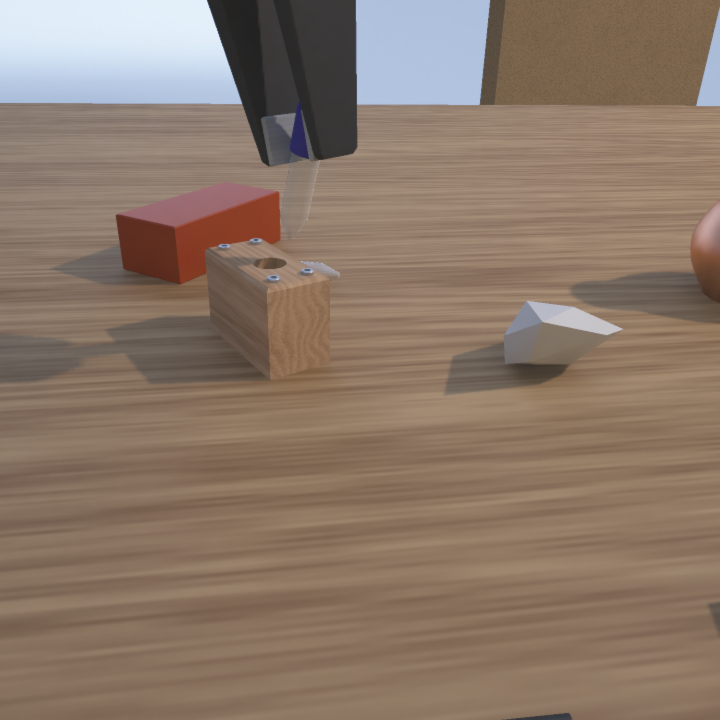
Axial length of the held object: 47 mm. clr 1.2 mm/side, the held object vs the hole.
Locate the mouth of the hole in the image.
(269, 263)

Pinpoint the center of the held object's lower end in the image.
(289, 238)

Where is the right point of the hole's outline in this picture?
(286, 263)

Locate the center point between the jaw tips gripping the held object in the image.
(309, 160)

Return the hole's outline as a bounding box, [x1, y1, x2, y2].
[252, 257, 286, 269]

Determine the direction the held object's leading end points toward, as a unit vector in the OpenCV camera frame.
[-0.23, 0.76, 0.61]

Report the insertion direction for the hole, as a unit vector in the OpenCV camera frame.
[-0.02, 0.88, 0.47]

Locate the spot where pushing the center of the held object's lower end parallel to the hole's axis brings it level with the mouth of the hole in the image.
(290, 259)

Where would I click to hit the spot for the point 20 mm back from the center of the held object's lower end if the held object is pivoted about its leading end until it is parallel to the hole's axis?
(288, 181)

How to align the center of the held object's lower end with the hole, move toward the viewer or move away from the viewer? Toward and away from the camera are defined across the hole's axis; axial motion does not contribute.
toward

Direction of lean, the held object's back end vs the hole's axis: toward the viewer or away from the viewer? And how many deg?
12° toward

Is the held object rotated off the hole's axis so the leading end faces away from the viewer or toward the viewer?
away

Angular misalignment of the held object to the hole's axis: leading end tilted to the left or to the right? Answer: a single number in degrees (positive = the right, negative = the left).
-11
